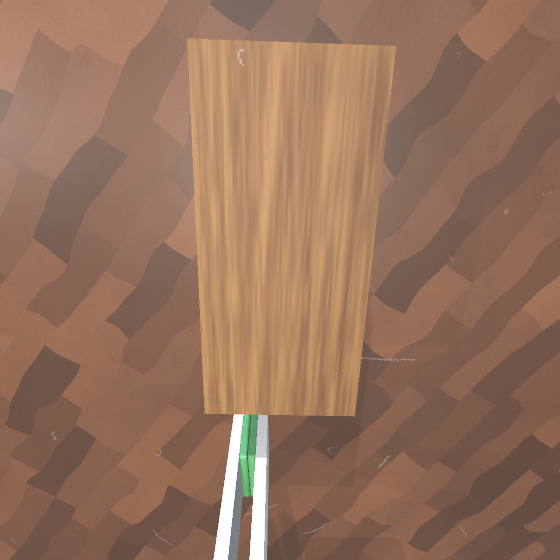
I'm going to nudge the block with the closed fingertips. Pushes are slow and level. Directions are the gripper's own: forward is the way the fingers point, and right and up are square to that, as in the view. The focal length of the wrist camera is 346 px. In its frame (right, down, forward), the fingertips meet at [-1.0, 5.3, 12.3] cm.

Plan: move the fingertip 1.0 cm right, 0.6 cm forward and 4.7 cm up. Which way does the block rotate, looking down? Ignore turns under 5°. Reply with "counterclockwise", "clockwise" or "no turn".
no turn
